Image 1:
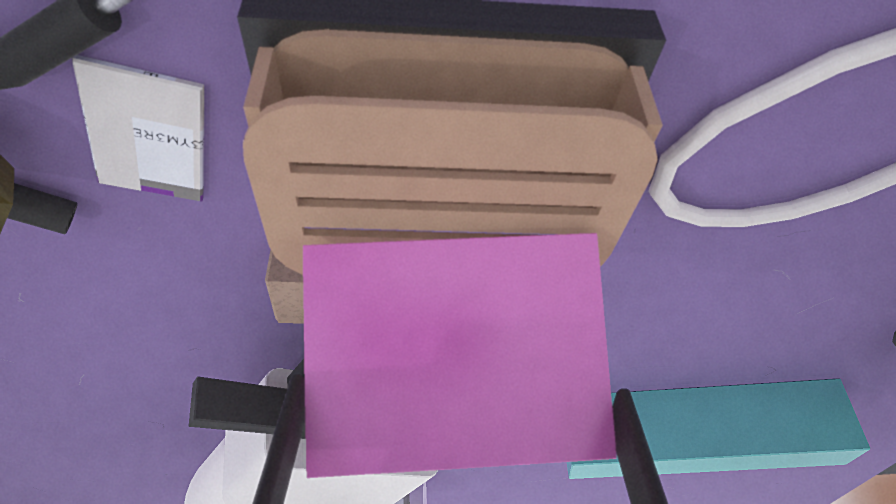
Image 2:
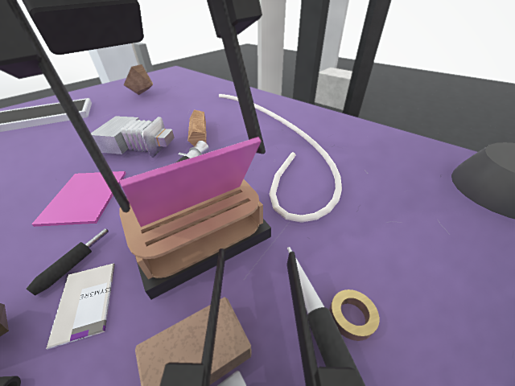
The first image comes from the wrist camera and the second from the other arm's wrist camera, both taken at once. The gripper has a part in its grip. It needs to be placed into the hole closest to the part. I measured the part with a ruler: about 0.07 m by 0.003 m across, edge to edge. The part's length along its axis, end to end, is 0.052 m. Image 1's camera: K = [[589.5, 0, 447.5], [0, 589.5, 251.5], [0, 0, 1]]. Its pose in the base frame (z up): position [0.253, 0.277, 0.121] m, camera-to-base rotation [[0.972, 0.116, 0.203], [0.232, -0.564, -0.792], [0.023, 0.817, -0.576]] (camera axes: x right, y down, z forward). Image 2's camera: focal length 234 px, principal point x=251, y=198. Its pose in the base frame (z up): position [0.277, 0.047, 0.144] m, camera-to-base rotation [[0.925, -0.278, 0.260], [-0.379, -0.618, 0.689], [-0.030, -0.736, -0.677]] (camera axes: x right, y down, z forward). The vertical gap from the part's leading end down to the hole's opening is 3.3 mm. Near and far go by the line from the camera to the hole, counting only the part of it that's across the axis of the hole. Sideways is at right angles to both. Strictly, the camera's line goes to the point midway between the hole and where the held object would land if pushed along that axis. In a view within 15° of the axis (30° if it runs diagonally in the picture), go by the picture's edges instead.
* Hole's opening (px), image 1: x=447, y=235
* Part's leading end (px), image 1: x=451, y=239
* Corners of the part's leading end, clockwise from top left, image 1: x=302, y=244, x=596, y=232, x=593, y=235, x=305, y=246
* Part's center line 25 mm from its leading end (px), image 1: x=457, y=345
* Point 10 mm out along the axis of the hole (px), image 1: x=448, y=269
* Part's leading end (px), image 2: x=194, y=203
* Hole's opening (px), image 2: x=195, y=209
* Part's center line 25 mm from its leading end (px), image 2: x=196, y=185
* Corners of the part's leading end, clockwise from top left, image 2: x=138, y=223, x=237, y=183, x=239, y=186, x=140, y=227
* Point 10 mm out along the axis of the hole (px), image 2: x=192, y=198
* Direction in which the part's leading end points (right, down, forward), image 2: [-0.26, 0.42, 0.87]
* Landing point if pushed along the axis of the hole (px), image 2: x=195, y=206
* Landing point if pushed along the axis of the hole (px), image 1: x=451, y=228
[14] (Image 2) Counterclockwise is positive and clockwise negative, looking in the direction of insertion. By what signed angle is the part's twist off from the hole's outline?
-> +2.5°
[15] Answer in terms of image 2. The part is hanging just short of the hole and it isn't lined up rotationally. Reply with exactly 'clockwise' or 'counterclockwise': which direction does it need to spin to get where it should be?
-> clockwise
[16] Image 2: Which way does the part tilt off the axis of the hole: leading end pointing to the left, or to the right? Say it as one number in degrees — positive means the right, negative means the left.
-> -8.6
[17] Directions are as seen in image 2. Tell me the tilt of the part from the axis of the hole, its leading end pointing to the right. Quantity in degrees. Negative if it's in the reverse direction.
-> -8.6
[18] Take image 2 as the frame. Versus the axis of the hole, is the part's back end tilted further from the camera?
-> No
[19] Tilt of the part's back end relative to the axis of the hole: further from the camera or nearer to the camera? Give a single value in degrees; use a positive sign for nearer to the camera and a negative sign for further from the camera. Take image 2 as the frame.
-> 25.7
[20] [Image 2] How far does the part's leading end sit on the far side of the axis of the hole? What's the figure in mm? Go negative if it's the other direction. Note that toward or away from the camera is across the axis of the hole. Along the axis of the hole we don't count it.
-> 3
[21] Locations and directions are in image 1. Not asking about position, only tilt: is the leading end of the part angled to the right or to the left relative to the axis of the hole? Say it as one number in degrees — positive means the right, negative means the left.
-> -1.2
